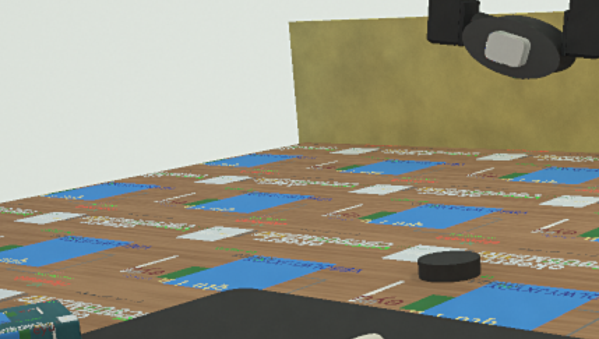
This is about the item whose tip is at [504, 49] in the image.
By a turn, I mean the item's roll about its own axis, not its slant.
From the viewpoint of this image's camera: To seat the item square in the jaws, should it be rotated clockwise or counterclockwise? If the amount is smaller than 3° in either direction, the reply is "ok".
counterclockwise
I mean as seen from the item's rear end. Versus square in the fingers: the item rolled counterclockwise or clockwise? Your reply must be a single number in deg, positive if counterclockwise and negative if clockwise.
+11.9
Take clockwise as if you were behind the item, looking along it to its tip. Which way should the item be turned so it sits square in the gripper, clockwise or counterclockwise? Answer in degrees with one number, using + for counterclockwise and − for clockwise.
-11.9
